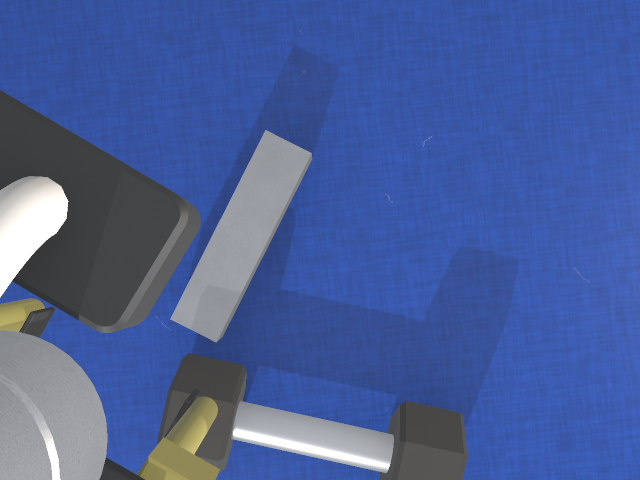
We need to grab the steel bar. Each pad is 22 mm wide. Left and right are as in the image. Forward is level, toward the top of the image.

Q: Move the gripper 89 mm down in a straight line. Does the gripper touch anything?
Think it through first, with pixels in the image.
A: Path of the gripper's tip: (114, 368) to (157, 341)
Height above the table: 134 mm to 45 mm
After 74 mm, a finger hits the dumbbell at (216, 400).
Answer: Yes
